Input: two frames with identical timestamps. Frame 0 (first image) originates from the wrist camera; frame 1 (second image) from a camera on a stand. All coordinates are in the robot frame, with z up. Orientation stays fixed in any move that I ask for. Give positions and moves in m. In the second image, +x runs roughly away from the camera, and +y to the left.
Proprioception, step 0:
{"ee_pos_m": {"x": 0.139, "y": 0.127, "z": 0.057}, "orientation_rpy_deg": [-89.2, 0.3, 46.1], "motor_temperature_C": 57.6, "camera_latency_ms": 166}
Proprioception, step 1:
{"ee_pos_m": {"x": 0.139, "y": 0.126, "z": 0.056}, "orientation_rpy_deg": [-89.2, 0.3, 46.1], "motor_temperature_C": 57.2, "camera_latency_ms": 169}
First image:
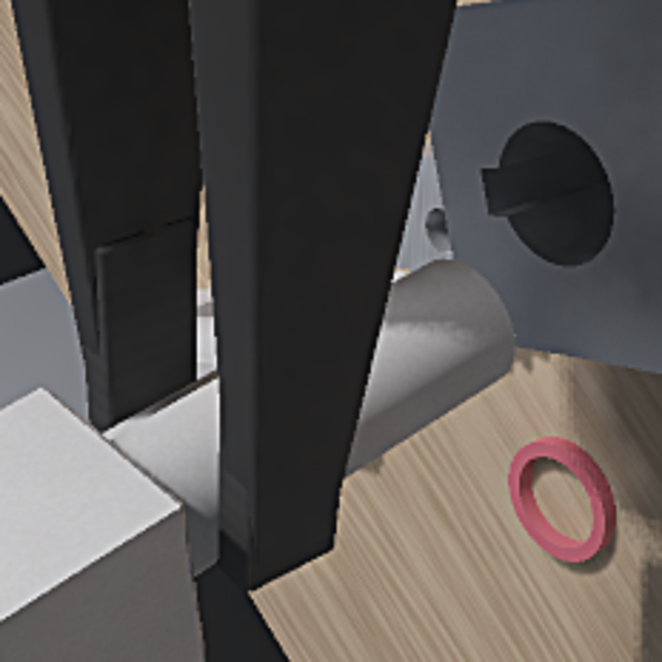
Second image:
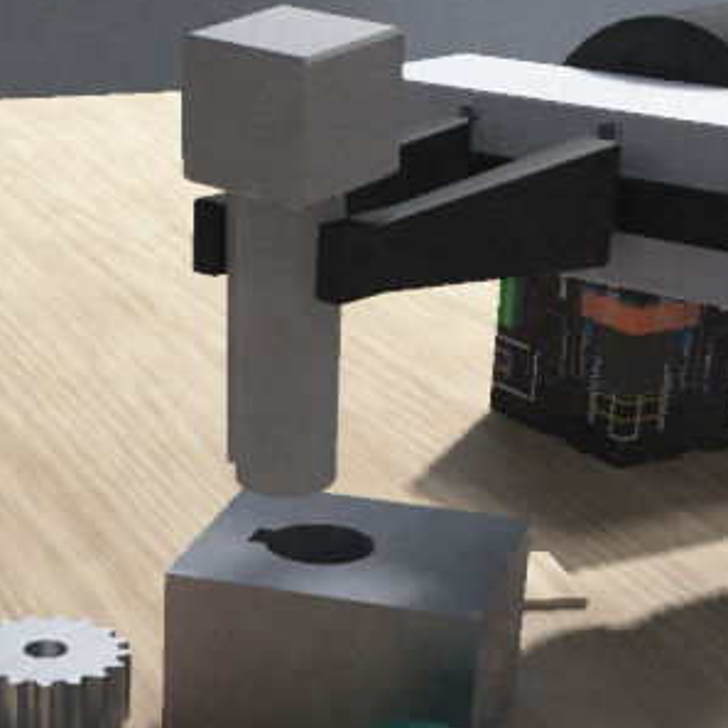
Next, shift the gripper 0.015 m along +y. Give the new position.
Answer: {"x": 0.139, "y": 0.141, "z": 0.056}
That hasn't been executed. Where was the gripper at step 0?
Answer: {"x": 0.139, "y": 0.127, "z": 0.057}
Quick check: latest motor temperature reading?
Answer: 57.2 C
